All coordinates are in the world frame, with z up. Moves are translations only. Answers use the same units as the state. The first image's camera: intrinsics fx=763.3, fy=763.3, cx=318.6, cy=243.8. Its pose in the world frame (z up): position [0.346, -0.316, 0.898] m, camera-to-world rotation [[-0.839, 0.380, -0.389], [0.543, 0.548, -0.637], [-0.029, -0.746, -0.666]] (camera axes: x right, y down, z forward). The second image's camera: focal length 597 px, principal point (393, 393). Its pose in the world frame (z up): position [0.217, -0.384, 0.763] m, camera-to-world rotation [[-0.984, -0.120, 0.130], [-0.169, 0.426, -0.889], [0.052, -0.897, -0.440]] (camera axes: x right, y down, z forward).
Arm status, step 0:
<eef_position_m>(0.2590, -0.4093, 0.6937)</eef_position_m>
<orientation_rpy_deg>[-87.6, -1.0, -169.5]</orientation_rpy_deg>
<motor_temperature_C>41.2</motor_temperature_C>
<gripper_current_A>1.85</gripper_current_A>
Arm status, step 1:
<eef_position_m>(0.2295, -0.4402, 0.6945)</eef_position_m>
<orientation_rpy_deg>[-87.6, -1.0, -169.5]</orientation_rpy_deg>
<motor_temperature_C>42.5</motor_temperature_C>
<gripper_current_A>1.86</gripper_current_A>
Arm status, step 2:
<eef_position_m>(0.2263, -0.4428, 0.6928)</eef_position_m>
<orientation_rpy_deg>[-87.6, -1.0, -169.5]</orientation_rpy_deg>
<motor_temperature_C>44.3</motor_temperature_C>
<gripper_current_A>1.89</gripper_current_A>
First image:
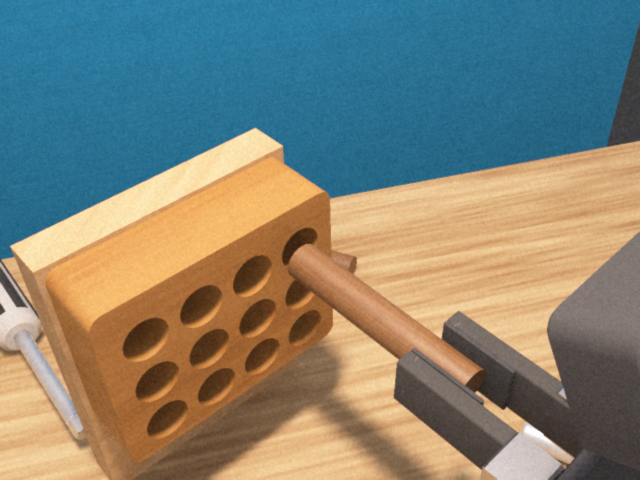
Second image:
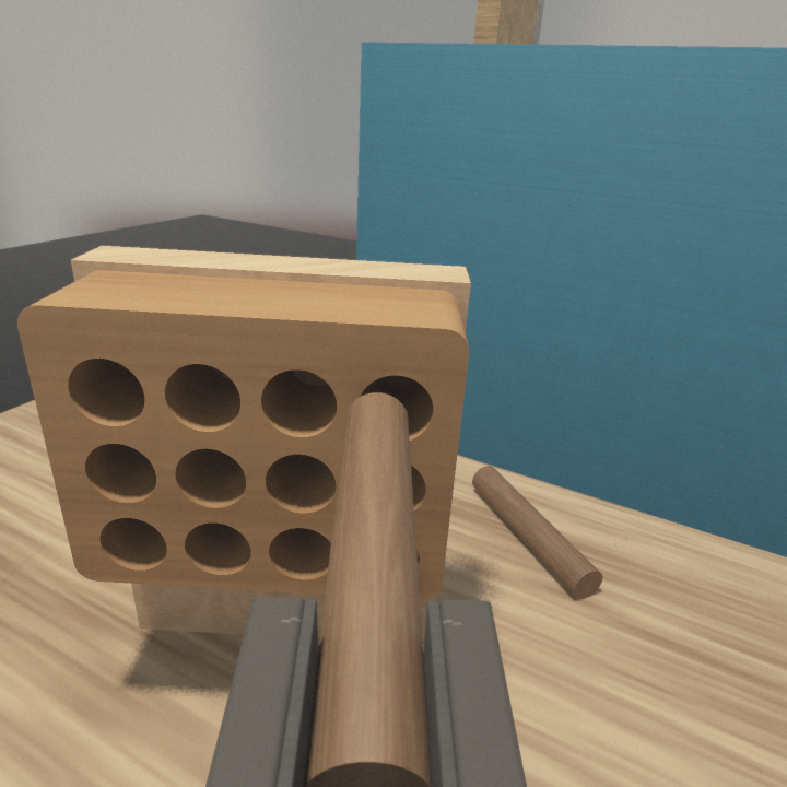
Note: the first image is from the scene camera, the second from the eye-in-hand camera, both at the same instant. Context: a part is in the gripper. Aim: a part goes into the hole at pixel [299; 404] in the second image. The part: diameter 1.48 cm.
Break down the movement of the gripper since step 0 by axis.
(-0.0327, -0.0335, -0.0009)
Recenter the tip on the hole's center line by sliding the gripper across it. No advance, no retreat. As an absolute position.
(0.2455, -0.4400, 0.6926)
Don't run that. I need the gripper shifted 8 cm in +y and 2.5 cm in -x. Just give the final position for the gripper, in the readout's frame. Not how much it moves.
(0.2013, -0.3628, 0.6928)
